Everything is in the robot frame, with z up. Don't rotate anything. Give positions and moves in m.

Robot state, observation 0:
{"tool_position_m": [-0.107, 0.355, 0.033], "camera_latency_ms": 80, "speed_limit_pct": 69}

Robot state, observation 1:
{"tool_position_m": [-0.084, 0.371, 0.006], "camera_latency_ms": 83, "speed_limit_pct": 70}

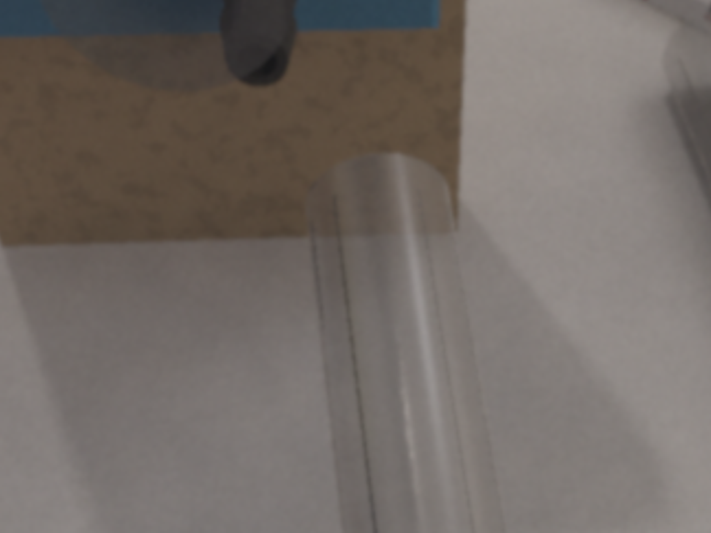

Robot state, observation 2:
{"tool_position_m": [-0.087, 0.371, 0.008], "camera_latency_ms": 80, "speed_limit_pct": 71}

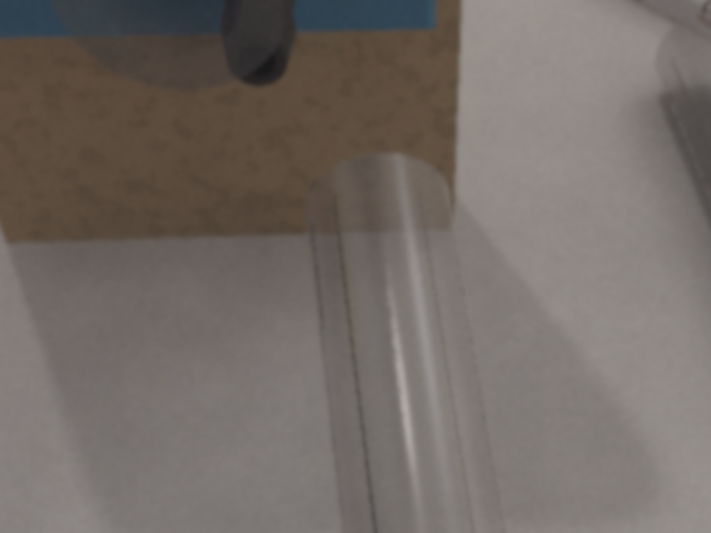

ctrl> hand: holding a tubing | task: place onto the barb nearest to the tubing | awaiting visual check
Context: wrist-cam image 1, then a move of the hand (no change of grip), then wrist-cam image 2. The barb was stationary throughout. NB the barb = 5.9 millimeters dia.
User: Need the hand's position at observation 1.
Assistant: [-0.084, 0.371, 0.006]
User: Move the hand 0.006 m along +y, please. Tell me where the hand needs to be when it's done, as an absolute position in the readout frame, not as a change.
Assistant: [-0.087, 0.377, 0.008]
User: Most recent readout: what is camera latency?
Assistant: 80 ms
